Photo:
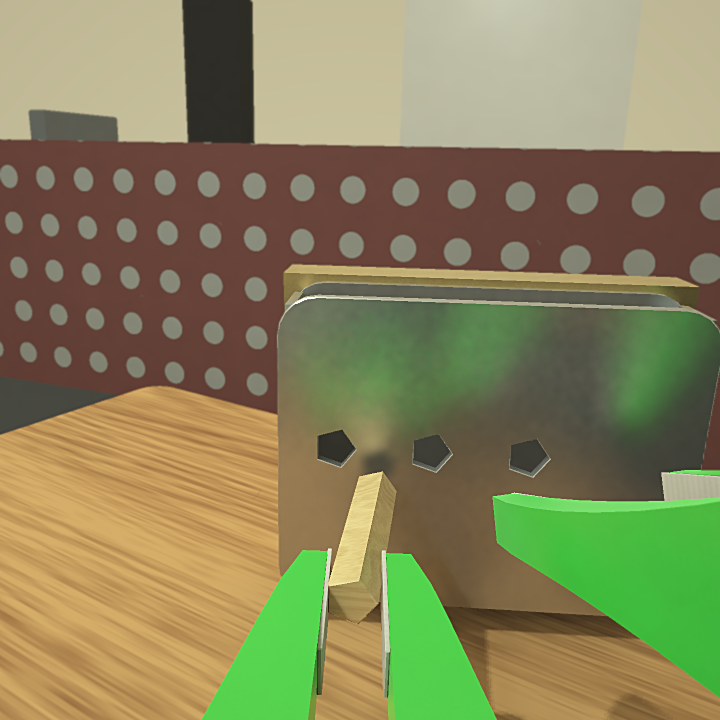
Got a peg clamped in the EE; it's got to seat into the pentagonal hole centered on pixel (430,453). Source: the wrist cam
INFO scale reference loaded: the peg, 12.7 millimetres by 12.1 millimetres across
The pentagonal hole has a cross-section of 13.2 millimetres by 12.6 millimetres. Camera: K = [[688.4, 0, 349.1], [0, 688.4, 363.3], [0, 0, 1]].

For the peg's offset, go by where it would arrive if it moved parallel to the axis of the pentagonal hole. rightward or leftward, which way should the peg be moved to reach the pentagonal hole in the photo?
rightward
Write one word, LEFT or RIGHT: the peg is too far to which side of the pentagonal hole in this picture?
LEFT
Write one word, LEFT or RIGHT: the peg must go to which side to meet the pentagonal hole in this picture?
RIGHT
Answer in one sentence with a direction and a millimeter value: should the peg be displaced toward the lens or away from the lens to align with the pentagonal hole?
It should be displaced 8.0 mm toward the lens.
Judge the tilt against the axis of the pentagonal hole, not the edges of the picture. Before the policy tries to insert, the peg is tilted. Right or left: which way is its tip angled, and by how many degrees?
Right, 4.2 degrees
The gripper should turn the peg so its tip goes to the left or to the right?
So the tip goes to the left.
